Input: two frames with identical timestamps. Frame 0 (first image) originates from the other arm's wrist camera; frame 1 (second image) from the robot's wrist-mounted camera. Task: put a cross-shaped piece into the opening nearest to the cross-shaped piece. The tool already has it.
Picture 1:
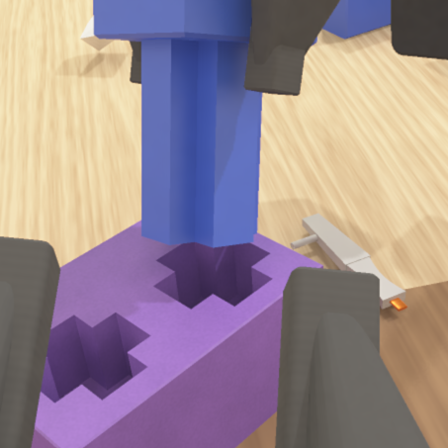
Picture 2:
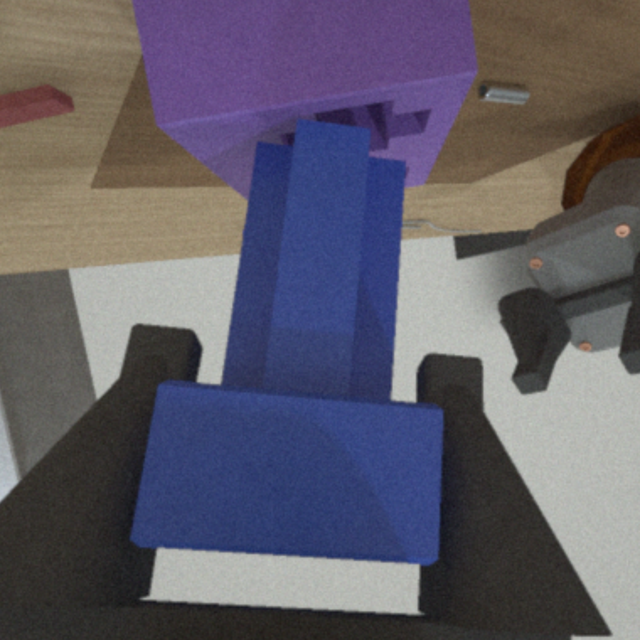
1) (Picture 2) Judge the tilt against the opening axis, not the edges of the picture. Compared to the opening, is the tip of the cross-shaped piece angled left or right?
Right.
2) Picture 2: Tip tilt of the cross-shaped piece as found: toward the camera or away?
As found, the tip is tilted 21° away from the camera.
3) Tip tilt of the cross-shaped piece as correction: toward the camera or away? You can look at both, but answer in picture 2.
As correction, the tip should be tilted 21° toward the camera.
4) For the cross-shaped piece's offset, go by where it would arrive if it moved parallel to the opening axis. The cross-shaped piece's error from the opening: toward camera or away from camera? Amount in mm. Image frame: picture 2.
Toward camera, 2.3 mm.
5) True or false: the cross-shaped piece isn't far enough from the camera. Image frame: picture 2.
True
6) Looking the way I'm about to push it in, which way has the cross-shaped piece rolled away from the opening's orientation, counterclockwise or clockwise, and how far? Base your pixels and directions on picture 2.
Clockwise, 7°.
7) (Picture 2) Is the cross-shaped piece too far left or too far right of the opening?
left
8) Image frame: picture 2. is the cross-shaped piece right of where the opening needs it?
no
